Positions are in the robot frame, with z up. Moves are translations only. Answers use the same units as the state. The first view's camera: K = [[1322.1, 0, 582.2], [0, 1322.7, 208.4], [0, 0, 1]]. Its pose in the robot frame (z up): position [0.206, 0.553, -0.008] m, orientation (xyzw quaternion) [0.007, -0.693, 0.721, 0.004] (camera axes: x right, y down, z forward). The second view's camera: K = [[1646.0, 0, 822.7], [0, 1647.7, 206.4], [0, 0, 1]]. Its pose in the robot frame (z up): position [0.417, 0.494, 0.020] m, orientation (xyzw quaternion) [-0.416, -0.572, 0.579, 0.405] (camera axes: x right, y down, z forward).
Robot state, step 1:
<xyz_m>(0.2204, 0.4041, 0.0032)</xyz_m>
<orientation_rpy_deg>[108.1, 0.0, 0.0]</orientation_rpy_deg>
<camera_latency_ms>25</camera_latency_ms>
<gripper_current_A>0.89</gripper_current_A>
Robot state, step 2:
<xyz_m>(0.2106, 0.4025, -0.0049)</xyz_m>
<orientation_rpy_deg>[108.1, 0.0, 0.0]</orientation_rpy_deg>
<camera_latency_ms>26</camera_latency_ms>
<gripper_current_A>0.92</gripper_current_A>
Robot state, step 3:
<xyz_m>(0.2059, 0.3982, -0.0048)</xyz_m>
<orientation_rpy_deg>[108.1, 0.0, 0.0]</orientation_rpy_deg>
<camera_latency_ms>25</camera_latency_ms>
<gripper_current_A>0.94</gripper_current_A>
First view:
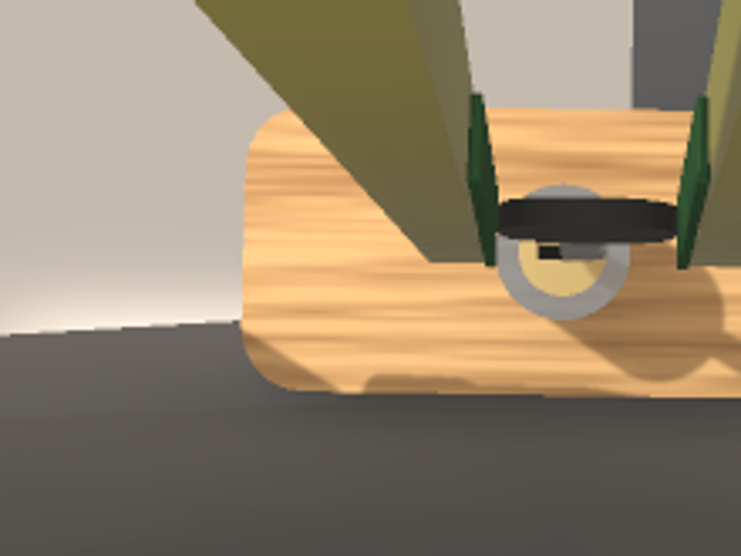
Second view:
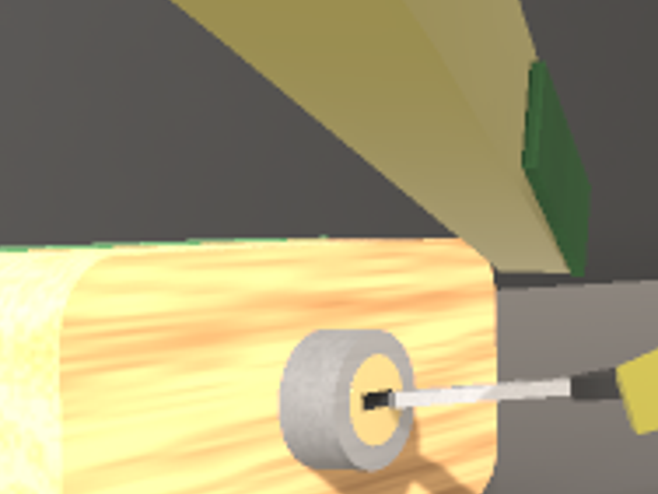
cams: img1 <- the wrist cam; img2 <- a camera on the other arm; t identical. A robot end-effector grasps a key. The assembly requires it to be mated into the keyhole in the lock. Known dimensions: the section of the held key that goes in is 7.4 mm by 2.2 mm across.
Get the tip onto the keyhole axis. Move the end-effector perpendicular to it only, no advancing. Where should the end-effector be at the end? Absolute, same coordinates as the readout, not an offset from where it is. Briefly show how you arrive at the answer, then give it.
Now at (0.2059, 0.3982, -0.0048)
Move by (0.0037, 0.0000, 0.0003)
x: 0.2059 + 0.0037 = 0.2096
y: 0.3982 + 0.0000 = 0.3982
z: -0.0048 + 0.0003 = -0.0045
=> (0.2096, 0.3982, -0.0045)
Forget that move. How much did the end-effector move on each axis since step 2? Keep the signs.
(-0.0047, -0.0043, 0.0001)
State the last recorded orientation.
[108.1, 0.0, 0.0]
